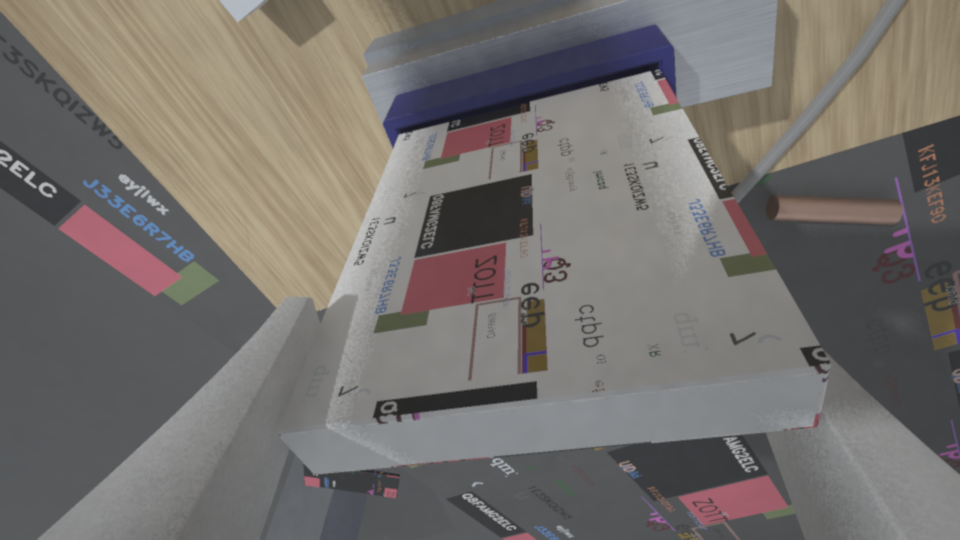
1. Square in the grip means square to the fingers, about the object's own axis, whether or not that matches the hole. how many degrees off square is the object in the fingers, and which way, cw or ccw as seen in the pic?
15° ccw

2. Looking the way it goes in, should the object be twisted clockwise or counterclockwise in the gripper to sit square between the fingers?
It should be twisted clockwise in the gripper.
